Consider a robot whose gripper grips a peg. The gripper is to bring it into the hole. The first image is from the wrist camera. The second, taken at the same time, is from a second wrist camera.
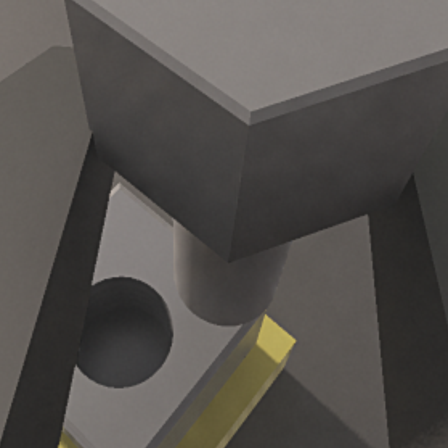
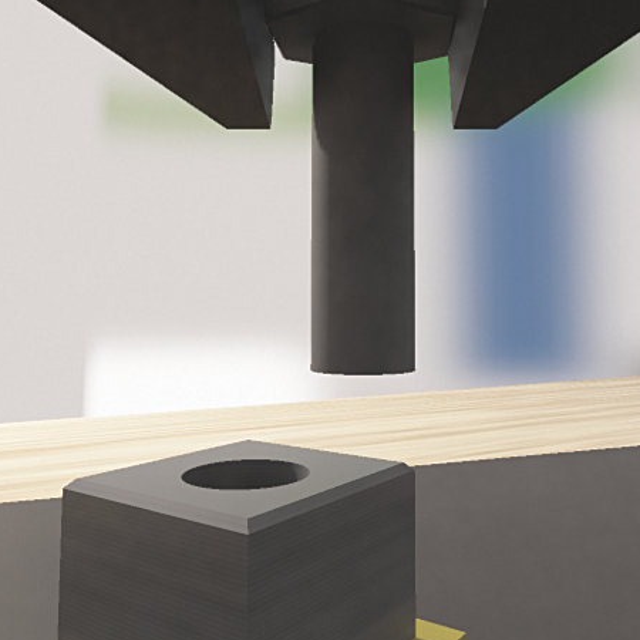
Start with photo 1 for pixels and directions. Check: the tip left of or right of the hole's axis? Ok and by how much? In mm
Right, 14.6 mm

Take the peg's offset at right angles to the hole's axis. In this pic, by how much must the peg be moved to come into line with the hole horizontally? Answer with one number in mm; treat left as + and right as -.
+14.6 mm

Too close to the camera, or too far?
Too far.

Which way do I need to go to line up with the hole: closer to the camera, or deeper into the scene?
Closer to the camera.
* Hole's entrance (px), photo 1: (119, 330)
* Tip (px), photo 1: (225, 273)
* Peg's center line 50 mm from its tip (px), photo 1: (255, 67)
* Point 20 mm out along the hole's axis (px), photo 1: (109, 285)
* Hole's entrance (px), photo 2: (246, 473)
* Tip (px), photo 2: (362, 370)
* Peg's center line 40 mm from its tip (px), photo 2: (362, 67)
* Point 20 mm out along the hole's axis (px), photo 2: (248, 305)
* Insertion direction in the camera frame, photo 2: [0.00, 1.00, -0.08]
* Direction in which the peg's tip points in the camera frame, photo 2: [0.00, 1.00, -0.08]
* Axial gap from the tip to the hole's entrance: 11.6 mm
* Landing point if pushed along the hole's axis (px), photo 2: (362, 462)
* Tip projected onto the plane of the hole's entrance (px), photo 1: (221, 299)

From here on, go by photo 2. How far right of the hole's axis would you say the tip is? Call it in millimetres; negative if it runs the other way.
14.3

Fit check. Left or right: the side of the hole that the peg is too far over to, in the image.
Right
